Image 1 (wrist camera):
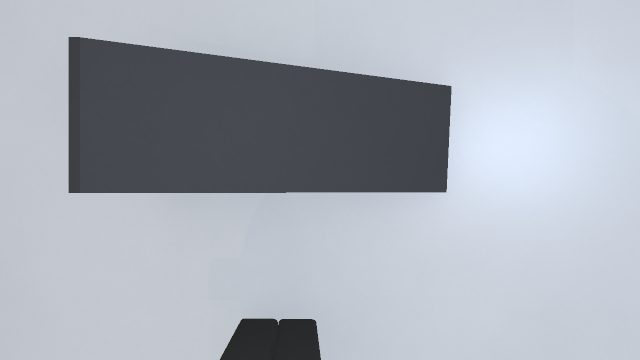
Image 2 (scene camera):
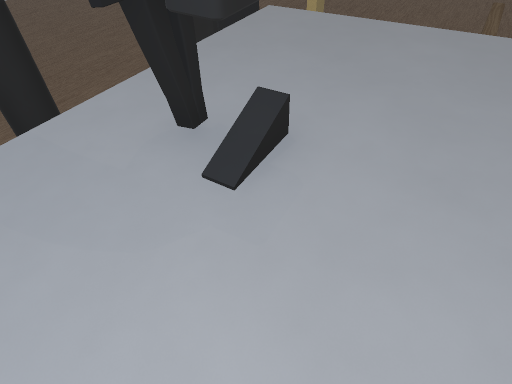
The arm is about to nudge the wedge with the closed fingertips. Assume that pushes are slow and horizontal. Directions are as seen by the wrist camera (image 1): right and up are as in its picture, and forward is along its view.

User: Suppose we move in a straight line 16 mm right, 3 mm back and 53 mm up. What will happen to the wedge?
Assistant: It slides, and turns counterclockwise by about 35° (seen from above).
